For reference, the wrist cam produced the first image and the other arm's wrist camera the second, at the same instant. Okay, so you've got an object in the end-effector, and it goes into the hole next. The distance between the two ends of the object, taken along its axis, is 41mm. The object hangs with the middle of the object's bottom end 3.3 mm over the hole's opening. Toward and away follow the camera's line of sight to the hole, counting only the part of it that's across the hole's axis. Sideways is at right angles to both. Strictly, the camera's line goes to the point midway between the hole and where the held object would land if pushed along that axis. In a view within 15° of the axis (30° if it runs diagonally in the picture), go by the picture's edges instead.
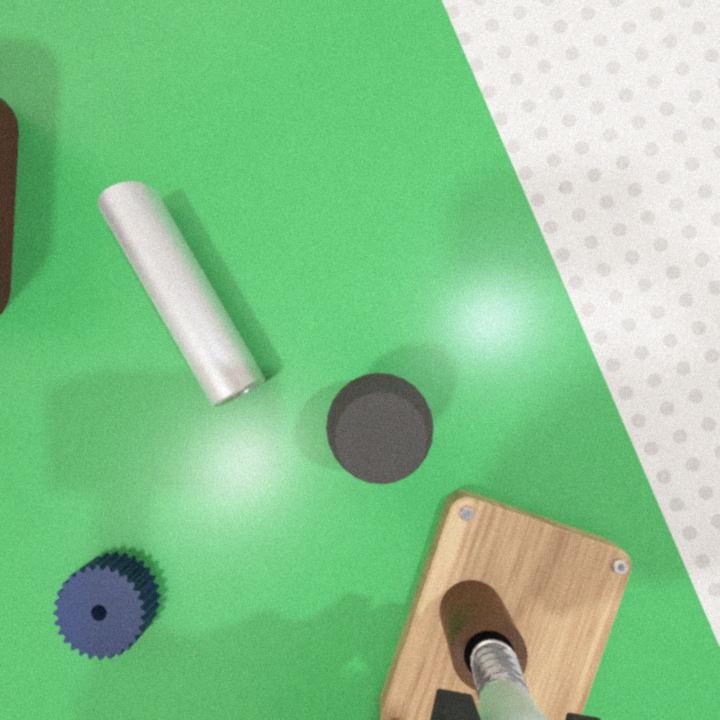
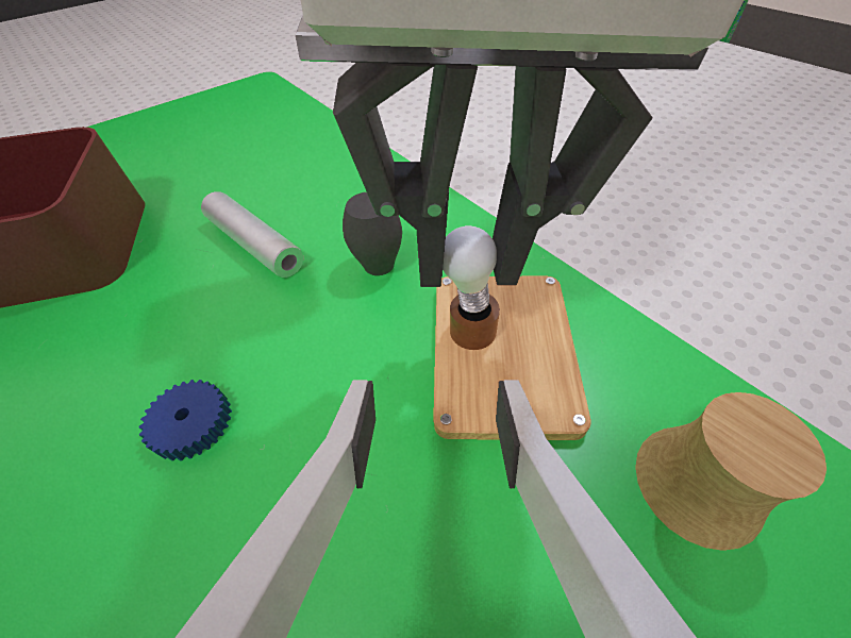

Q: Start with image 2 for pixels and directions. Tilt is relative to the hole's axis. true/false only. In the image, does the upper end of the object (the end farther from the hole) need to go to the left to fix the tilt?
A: false

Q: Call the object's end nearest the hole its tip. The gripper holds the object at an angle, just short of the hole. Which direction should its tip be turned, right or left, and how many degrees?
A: Left, 8 degrees

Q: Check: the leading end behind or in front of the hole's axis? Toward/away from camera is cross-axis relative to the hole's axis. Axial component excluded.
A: Behind

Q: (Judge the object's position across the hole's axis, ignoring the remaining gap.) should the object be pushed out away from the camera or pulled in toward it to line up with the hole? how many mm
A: pulled in toward the camera, 1.1 mm

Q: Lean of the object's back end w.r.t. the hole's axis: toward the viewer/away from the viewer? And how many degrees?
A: Toward, 1 deg
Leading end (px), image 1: (494, 662)
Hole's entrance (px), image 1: (489, 655)
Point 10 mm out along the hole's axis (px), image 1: (502, 688)
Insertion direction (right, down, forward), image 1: [0.03, 0.00, 1.00]
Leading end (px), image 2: (474, 301)
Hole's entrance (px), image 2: (474, 308)
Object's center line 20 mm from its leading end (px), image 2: (470, 271)
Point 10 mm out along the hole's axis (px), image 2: (475, 293)
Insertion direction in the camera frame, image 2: [0.03, 0.62, 0.79]
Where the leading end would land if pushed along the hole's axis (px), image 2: (474, 306)
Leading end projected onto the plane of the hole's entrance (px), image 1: (490, 652)
